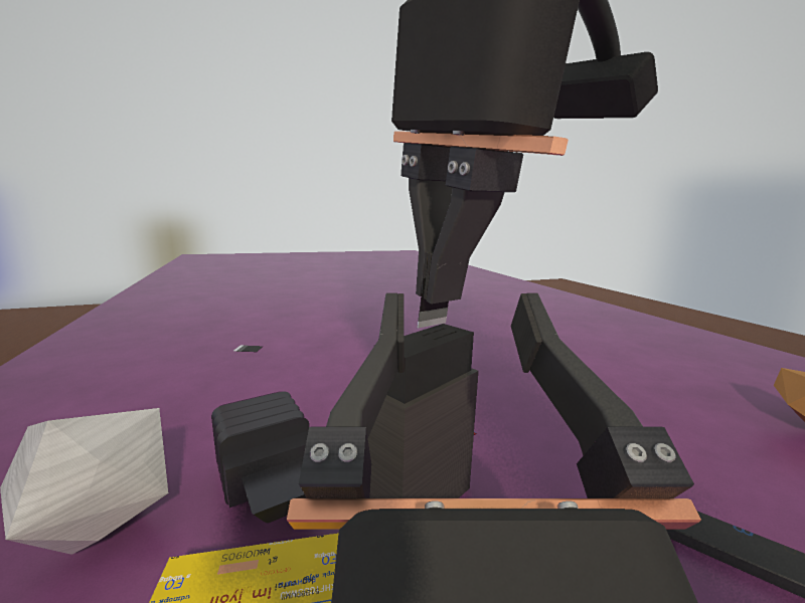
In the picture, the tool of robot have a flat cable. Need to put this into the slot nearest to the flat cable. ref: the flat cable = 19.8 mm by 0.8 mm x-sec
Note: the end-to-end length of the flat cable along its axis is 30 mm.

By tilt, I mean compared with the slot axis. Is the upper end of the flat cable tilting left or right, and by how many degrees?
Right, 5 degrees

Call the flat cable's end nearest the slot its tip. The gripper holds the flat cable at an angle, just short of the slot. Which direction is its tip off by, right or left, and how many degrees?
Left, 5 degrees

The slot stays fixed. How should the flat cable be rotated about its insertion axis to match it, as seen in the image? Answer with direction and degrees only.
counterclockwise 14 degrees

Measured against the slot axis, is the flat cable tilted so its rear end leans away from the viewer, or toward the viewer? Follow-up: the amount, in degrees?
8° toward

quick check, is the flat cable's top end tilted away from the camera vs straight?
no
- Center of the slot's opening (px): (434, 331)
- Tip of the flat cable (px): (431, 325)
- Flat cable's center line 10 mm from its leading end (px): (433, 309)
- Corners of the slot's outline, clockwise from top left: (421, 335), (444, 327), (446, 328), (423, 335)
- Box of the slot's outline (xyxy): [421, 327, 446, 335]
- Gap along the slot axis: 4 mm
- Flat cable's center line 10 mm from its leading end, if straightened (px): (432, 308)
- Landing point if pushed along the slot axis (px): (431, 331)
